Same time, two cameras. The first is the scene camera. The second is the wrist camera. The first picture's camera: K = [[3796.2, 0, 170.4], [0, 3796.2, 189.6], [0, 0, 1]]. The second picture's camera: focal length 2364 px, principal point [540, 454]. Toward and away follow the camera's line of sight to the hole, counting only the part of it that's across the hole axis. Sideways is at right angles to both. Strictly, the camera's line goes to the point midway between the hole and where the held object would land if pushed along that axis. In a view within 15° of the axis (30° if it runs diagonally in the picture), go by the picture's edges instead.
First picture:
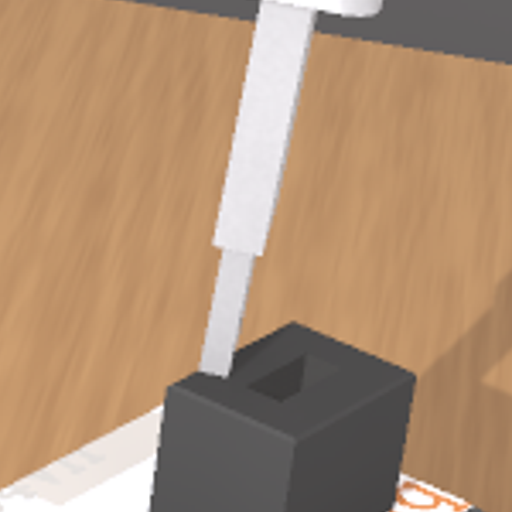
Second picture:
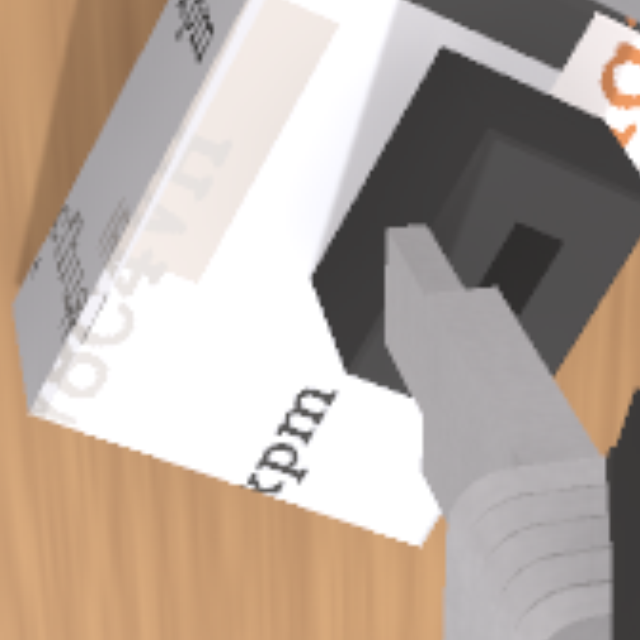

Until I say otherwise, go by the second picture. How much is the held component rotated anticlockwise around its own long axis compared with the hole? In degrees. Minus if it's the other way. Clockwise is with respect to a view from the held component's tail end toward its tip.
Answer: 28
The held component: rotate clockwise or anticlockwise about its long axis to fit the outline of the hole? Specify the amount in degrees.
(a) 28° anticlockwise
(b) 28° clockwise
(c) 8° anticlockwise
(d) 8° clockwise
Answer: b
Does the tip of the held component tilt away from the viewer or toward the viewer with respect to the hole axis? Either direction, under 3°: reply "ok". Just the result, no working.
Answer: ok
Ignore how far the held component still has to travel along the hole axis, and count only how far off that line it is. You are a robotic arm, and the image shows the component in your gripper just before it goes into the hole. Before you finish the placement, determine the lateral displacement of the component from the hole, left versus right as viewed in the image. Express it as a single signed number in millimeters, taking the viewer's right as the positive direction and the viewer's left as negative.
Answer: -6 mm
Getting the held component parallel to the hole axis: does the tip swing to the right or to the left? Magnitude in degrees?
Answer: Right, 3°
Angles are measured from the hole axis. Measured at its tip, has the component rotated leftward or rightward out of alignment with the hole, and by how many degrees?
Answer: Leftward, 3°
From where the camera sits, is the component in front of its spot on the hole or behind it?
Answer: in front
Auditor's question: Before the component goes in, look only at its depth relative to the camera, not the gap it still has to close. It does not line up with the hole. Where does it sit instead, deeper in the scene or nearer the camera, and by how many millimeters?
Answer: Nearer the camera, 4 mm
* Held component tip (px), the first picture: [219, 354]
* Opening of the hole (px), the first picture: [293, 377]
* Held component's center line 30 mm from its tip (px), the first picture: [278, 62]
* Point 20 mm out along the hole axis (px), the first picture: [324, 182]
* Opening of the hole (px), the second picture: [504, 291]
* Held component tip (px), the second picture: [403, 281]
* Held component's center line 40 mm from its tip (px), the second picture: [585, 612]
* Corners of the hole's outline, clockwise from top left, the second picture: [516, 221], [564, 241], [492, 359], [445, 341]
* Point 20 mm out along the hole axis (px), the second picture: [580, 439]
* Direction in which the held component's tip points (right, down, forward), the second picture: [-0.30, -0.52, 0.80]
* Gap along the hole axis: 0.000 m
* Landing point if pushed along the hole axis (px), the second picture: [403, 280]
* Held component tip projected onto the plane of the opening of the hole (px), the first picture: [218, 356]
